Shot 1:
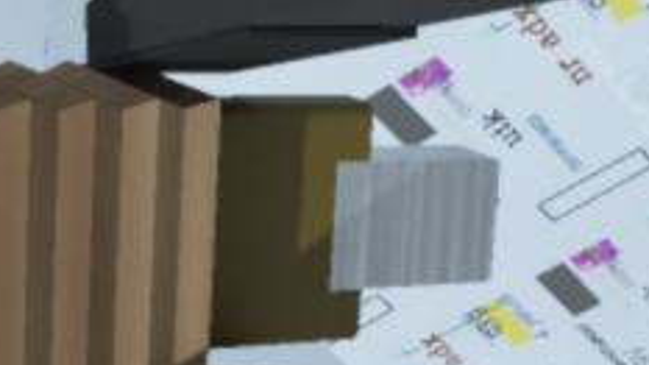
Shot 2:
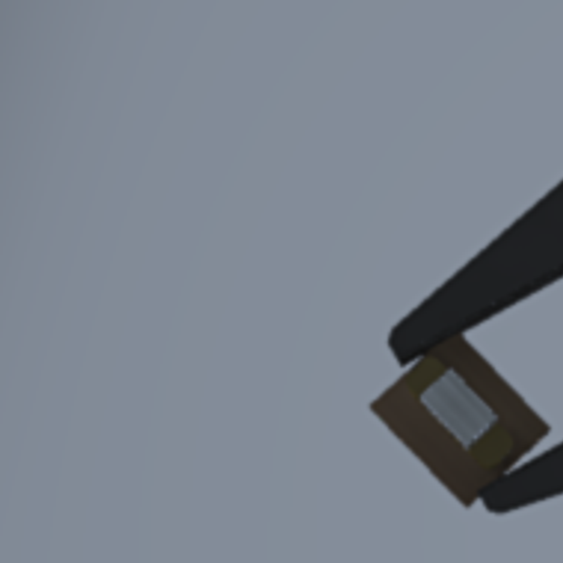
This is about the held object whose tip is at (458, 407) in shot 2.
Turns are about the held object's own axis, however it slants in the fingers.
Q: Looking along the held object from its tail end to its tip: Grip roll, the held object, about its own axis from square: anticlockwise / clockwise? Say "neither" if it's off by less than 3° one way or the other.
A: Clockwise

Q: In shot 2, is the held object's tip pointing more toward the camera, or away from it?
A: Toward

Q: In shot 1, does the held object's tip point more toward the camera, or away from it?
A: Away

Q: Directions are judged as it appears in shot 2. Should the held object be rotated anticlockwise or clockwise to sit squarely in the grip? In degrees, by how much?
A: Clockwise, 13°

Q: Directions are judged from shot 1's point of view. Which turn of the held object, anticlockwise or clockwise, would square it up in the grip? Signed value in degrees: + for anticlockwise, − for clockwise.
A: 13

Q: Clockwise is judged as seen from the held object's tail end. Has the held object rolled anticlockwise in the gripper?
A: No
